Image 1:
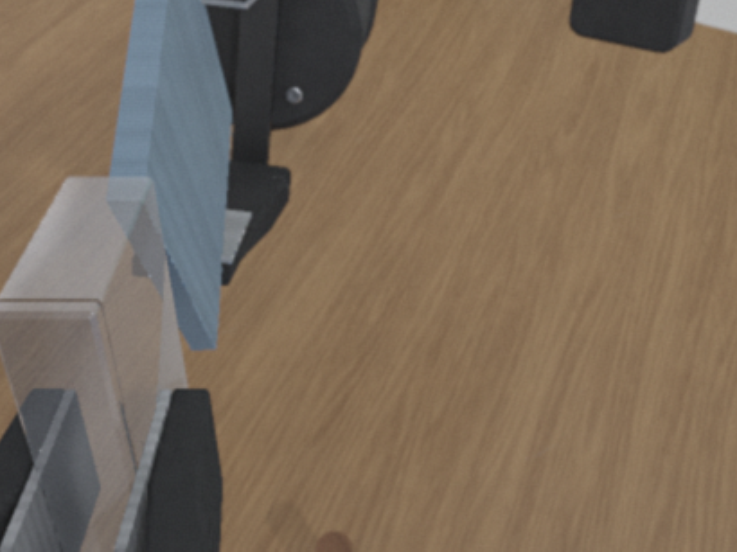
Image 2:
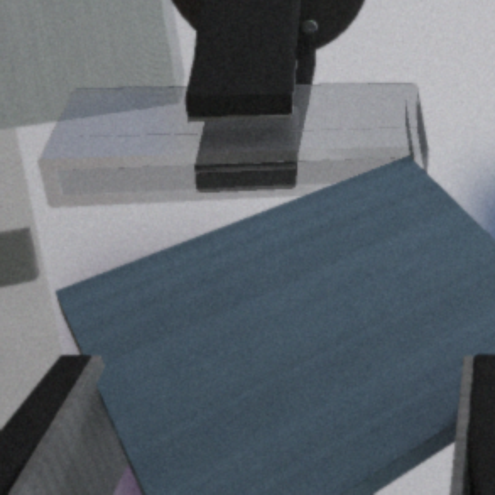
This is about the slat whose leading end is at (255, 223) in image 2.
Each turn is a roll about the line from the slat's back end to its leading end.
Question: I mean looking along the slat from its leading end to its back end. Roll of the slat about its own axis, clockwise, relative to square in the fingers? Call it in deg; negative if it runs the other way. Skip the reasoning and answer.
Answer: -9
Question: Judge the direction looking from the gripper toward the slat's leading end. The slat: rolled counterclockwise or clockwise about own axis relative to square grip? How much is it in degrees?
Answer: 9° clockwise
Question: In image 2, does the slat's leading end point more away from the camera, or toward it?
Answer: away
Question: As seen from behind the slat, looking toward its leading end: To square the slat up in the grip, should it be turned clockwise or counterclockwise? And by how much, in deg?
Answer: 9° counterclockwise
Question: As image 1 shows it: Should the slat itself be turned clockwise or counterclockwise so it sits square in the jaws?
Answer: clockwise
